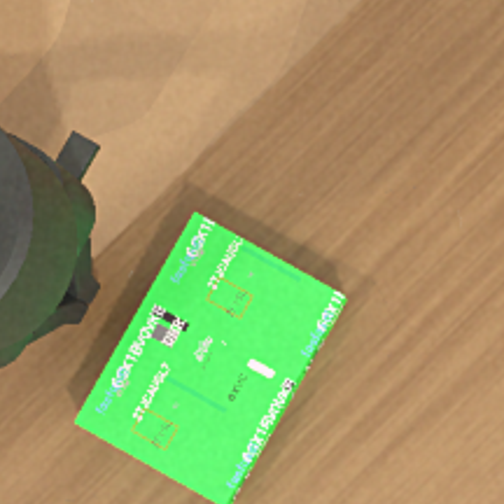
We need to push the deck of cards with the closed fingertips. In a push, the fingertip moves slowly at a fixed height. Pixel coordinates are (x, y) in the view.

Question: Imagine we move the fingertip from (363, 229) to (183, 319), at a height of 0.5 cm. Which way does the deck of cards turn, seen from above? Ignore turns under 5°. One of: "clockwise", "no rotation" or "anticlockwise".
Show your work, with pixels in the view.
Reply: In the view, it goes mostly left.
The center of mass is at (212, 360).
The push's line passes above the center of mass.
Pushing left, above the center of mass, turns it counterclockwise.
Answer: anticlockwise
